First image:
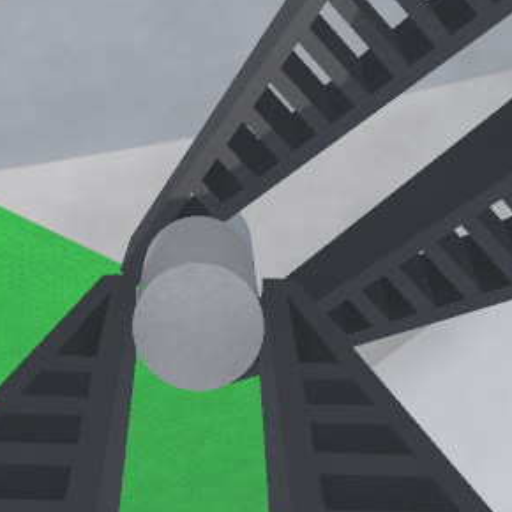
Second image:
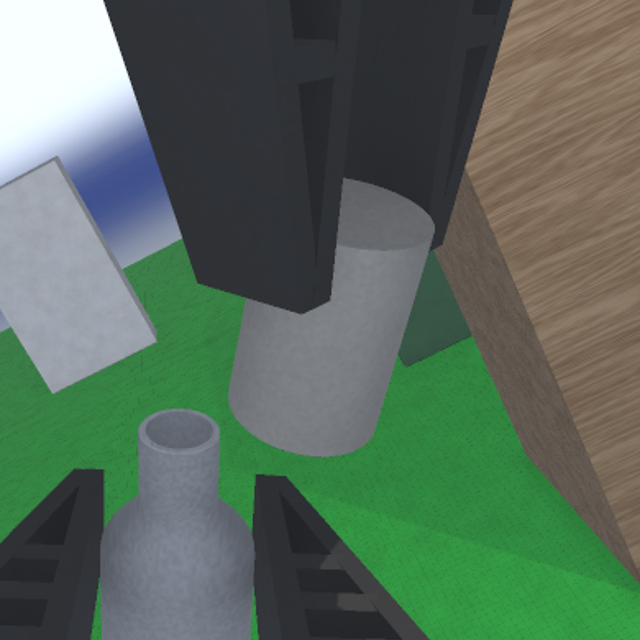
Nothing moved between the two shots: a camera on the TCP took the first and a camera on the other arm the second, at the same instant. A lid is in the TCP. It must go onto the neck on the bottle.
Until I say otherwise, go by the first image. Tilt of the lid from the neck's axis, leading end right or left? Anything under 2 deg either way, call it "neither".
neither

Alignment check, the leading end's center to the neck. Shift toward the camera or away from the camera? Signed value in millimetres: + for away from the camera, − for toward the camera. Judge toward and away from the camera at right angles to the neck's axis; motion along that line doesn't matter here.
21

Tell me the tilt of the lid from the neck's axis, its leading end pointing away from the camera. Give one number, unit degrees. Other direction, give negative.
9
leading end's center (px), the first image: (198, 269)
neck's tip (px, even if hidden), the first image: (198, 340)
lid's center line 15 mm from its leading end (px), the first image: (198, 298)
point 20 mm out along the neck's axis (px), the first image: (197, 402)
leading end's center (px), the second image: (301, 408)
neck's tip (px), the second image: (179, 429)
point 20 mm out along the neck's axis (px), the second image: (181, 305)
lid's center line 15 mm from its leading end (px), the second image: (325, 306)
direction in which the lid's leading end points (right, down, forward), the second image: [-0.12, 0.87, 0.49]
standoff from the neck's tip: 13 mm
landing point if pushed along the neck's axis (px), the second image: (294, 491)
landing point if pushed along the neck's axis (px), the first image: (199, 238)

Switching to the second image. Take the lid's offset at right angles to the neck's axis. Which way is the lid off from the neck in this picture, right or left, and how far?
Right, 16 mm
